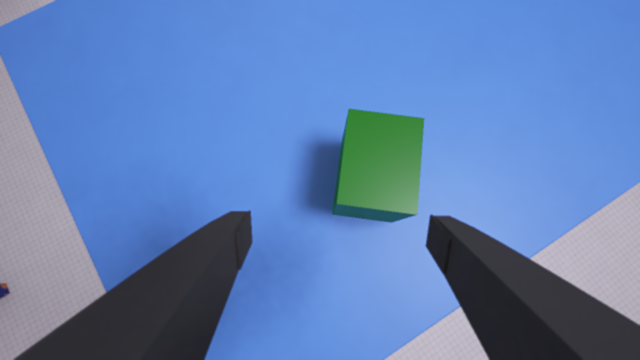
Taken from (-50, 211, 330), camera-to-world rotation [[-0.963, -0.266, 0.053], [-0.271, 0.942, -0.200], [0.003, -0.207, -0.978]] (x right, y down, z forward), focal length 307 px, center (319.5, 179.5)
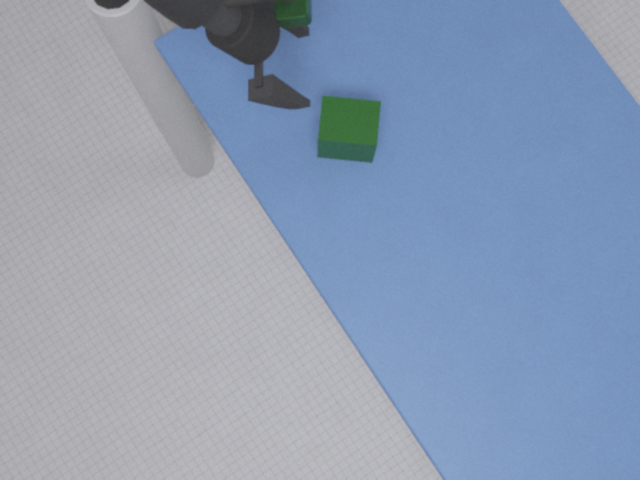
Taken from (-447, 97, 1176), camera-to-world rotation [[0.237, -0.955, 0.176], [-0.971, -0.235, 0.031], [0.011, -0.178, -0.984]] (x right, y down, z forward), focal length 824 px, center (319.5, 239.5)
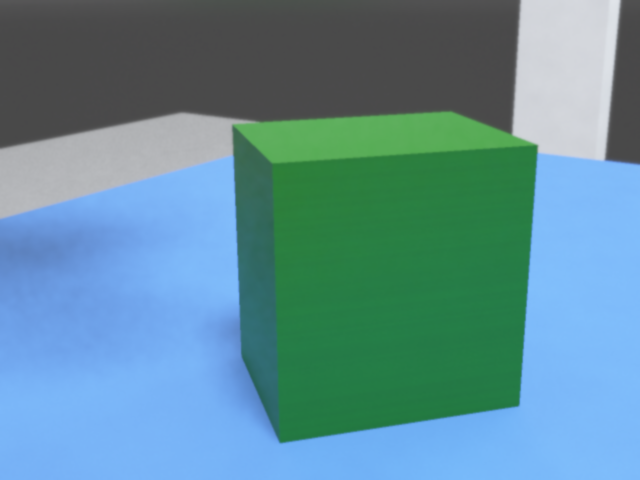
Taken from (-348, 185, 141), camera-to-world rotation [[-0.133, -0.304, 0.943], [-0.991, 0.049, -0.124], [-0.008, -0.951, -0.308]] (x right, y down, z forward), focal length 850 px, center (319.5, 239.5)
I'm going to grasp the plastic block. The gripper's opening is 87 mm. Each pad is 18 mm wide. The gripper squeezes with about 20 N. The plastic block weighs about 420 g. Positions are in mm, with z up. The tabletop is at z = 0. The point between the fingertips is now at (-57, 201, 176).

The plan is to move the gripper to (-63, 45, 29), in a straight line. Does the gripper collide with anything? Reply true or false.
true

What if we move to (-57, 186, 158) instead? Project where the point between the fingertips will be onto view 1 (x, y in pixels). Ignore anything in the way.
(344, 205)

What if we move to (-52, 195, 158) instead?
(330, 217)

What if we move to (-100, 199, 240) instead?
(499, 252)

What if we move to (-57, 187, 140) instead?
(341, 211)
